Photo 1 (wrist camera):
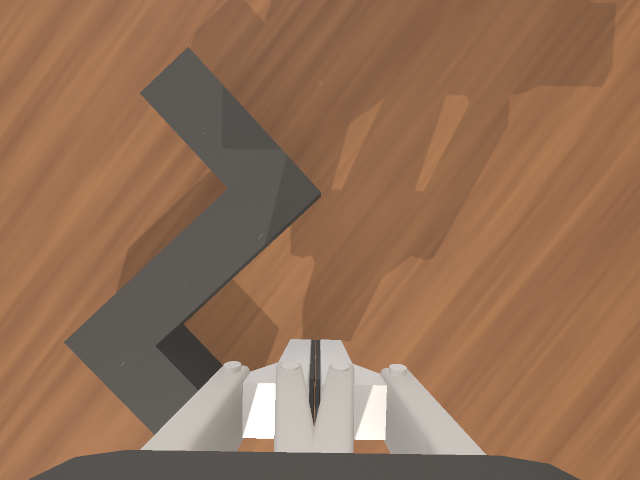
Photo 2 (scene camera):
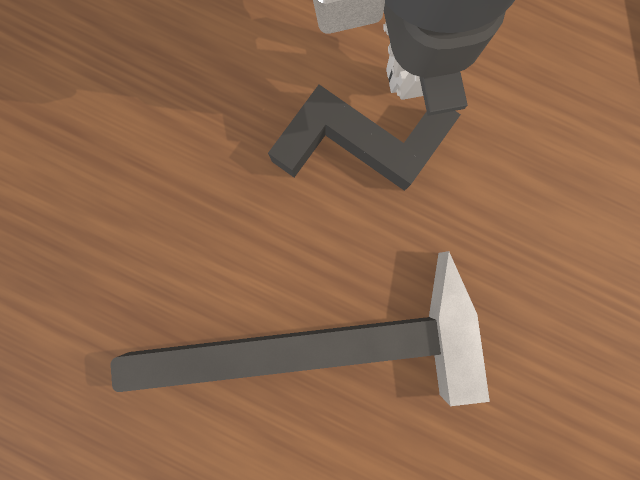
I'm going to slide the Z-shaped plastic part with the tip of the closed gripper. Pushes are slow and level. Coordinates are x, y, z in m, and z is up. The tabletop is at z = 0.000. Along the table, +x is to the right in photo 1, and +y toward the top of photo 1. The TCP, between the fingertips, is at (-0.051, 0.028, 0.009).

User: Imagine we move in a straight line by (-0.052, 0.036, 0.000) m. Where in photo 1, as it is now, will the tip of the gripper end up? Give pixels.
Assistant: (162, 257)

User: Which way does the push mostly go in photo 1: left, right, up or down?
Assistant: left

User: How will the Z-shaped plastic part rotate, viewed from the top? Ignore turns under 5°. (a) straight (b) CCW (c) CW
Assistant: c

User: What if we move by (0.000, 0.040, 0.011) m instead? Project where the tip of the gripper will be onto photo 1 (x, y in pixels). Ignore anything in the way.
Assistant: (315, 246)

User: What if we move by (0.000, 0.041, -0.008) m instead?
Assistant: (315, 239)

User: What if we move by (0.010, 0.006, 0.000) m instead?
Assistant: (343, 342)
